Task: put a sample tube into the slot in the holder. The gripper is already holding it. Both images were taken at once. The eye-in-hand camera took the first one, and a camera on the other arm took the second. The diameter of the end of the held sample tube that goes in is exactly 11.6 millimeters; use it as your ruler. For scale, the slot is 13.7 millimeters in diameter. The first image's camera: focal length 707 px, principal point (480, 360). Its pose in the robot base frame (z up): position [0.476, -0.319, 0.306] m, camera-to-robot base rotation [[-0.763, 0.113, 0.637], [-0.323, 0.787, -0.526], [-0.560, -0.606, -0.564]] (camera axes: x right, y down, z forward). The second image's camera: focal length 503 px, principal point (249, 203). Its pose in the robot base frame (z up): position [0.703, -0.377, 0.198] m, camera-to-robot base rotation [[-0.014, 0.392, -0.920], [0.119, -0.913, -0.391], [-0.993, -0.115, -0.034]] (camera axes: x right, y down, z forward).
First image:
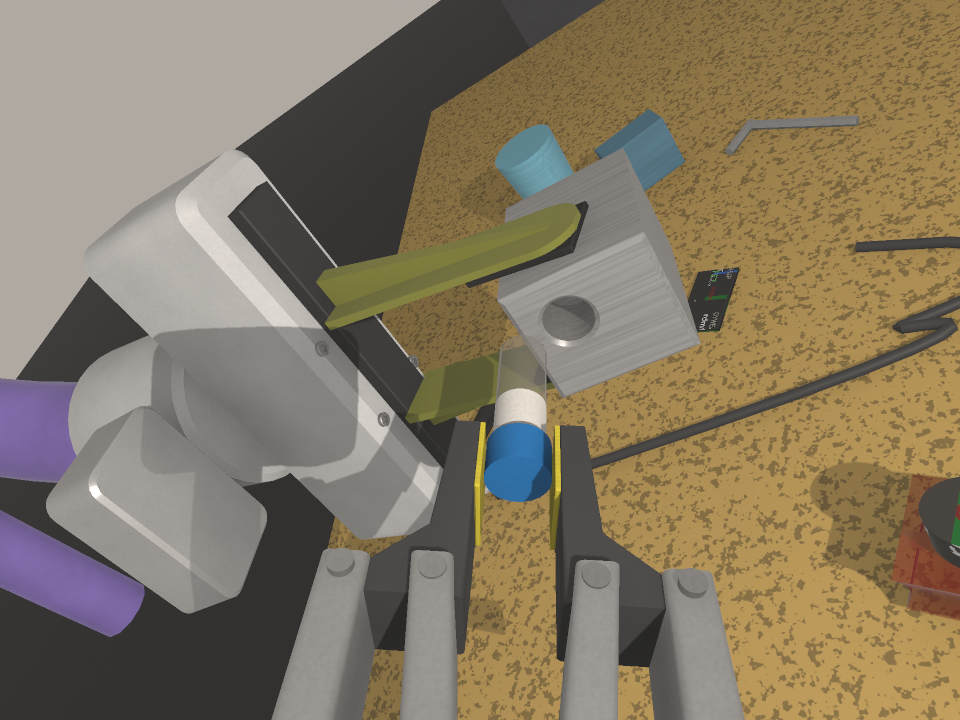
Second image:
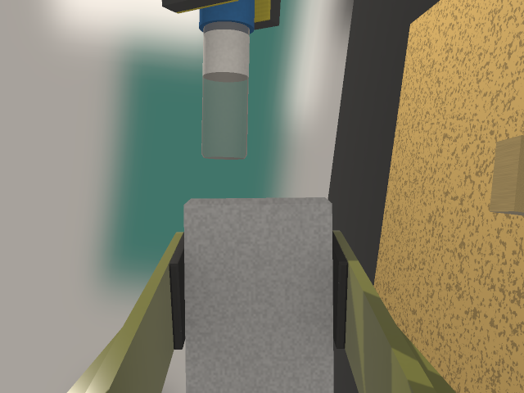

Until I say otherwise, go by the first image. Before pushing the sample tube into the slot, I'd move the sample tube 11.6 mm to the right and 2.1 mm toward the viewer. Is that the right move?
Not yet. Tilt the sample tube's tail end 2 deg toward the viewer, pivoting on its tip. Then make that move, and slide it straight in.
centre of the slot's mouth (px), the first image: (568, 321)
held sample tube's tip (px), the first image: (523, 351)
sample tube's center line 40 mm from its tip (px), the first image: (518, 472)
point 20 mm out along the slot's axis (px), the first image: (571, 369)
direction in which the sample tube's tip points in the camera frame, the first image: [0.07, -0.63, 0.77]
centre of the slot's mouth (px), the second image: (240, 198)
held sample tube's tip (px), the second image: (224, 158)
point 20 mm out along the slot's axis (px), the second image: (239, 126)
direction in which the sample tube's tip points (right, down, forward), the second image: [-0.02, 1.00, 0.03]
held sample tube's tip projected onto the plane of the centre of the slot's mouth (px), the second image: (224, 198)
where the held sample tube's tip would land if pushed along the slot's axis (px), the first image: (523, 328)
